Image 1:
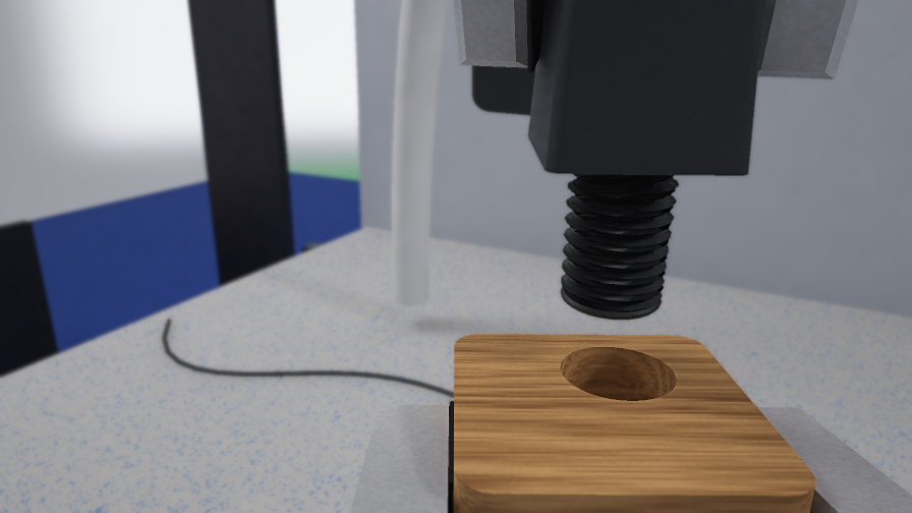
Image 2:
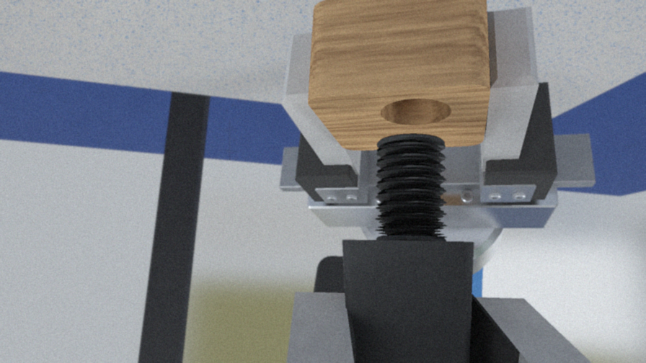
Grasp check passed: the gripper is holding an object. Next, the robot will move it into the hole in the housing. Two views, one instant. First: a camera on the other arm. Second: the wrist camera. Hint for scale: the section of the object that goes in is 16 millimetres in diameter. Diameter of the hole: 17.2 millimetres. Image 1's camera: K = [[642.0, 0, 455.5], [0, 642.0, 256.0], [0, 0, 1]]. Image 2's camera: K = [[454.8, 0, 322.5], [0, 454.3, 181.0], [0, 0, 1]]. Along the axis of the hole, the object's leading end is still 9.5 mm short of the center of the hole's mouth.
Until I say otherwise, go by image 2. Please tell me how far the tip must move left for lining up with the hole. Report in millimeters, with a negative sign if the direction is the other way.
-1.2
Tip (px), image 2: (410, 142)
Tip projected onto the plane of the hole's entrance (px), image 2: (410, 103)
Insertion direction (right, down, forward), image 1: [-0.01, 0.95, 0.31]
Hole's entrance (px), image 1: (617, 371)
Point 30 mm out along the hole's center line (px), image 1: (635, 177)
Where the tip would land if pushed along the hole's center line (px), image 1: (604, 354)
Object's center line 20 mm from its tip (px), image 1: (622, 174)
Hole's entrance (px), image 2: (415, 112)
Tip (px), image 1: (609, 299)
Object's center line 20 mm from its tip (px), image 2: (410, 228)
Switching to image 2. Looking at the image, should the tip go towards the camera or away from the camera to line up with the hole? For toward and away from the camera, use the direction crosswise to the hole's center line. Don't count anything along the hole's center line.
Away
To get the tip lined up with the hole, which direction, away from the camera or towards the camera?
Away
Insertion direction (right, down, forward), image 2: [0.05, -0.97, 0.23]
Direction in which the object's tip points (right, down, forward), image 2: [0.03, -0.98, 0.17]
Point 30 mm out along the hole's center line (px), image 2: (415, 233)
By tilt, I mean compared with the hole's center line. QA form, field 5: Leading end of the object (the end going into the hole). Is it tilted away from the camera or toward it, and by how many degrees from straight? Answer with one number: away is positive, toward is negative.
-4°
